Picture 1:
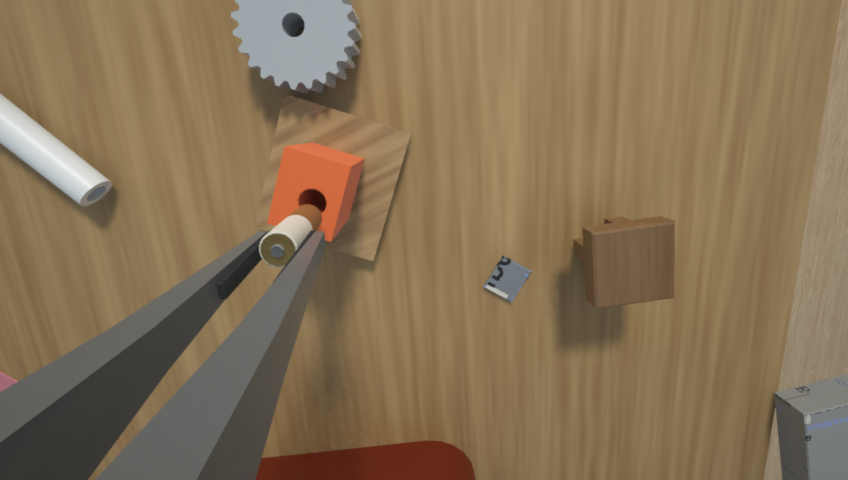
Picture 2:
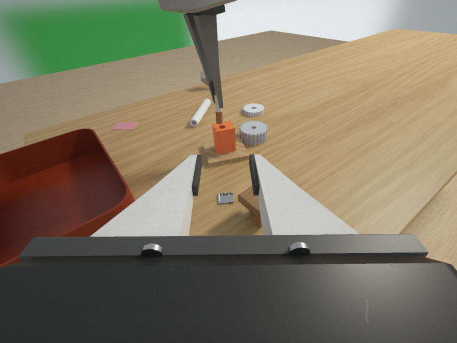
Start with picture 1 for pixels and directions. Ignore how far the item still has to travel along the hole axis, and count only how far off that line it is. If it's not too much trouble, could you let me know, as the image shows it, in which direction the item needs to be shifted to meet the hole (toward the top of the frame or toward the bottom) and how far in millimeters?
Toward the top of the frame, 4 mm
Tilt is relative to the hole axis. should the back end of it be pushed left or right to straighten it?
left
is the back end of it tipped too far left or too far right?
right
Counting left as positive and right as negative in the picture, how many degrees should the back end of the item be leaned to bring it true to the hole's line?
4°
